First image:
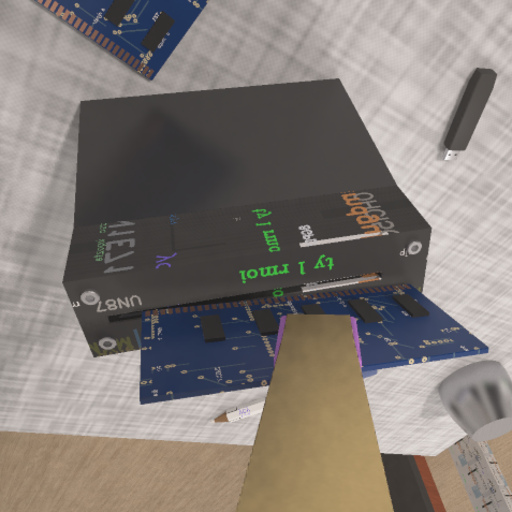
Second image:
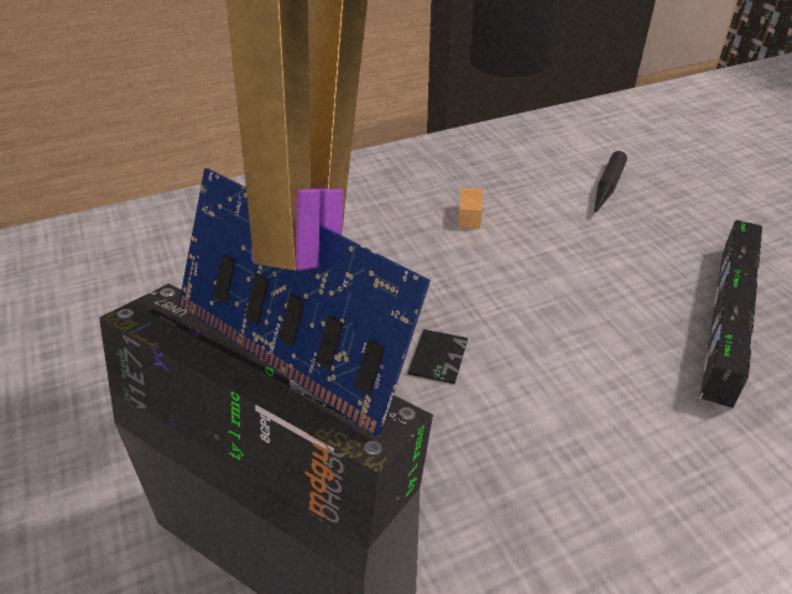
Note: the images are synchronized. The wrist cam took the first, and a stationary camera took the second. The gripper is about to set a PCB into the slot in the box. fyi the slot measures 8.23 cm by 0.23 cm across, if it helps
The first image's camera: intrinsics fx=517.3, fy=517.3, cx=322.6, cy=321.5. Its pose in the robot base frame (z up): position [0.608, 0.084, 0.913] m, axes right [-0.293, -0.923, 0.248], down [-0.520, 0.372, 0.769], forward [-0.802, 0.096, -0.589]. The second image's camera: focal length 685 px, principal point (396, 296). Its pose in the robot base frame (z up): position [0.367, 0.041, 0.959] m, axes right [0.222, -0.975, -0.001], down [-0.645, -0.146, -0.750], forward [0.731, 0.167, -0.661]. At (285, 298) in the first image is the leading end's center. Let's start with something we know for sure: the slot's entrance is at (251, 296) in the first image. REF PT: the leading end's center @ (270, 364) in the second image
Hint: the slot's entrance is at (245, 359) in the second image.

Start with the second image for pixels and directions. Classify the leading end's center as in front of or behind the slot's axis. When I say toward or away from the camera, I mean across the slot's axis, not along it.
In front
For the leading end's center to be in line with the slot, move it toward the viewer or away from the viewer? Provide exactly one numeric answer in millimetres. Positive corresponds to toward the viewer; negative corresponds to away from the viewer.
-6.7
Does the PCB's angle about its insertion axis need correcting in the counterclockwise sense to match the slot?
Yes.
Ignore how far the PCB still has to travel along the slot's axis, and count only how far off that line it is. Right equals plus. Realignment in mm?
-7.0 mm
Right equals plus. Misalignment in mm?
7.0 mm
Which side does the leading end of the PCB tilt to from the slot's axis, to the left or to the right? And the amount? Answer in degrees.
12° left
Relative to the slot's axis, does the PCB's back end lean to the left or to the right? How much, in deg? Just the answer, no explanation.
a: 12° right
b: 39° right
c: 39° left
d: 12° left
a
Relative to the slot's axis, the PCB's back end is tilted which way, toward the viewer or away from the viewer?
Away
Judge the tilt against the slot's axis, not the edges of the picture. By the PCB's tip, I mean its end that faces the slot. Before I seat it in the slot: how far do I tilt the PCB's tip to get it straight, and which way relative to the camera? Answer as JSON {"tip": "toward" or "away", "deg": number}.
{"tip": "away", "deg": 9}
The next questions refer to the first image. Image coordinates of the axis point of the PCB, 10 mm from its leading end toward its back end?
(293, 312)
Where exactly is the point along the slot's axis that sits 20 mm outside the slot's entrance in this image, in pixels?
(262, 340)
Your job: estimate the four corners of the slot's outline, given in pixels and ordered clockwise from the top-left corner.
(111, 316), (378, 273), (377, 279), (114, 322)
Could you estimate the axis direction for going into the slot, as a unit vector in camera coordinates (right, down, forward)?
[-0.25, -0.63, 0.73]
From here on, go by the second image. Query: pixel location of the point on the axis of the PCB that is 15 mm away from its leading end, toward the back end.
(281, 318)
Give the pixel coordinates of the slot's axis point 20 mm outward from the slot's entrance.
(245, 303)
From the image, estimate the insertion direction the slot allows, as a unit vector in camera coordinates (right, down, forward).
[-0.11, 0.85, 0.52]
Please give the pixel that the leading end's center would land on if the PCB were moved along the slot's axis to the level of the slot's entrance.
(269, 373)
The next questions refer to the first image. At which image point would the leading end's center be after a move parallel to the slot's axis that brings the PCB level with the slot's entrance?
(283, 292)
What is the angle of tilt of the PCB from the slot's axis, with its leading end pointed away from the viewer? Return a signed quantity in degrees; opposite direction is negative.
14
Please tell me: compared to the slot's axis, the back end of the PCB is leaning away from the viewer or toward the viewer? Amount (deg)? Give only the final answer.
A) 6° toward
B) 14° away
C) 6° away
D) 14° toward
D
